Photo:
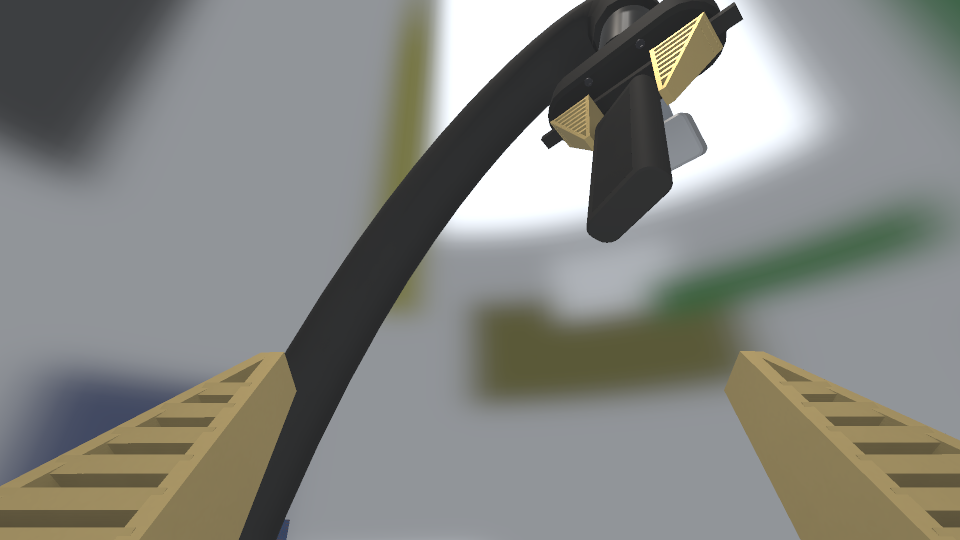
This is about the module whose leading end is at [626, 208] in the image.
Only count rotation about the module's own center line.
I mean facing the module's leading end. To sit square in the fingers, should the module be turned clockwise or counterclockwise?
Clockwise
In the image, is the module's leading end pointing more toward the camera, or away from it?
Toward
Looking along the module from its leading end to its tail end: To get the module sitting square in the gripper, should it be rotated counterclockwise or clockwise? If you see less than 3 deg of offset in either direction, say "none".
Clockwise
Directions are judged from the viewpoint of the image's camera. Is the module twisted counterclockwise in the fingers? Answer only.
Yes
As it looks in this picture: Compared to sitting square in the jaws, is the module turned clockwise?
No
